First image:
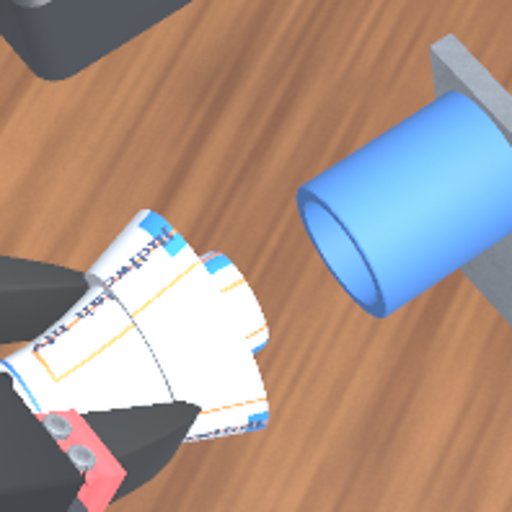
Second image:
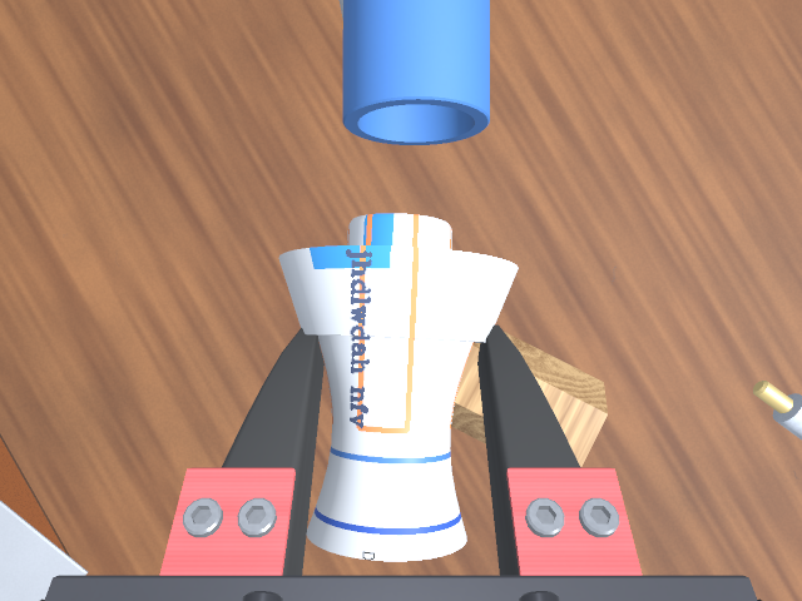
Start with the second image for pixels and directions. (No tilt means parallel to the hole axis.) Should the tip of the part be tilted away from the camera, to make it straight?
No
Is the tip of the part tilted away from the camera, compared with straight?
Yes
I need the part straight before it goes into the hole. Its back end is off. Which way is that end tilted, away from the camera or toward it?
Toward the camera.
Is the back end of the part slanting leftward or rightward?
It slants leftward.
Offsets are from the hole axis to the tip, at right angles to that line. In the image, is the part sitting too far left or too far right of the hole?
Left
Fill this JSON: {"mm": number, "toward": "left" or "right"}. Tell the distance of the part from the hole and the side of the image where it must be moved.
{"mm": 3.3, "toward": "right"}
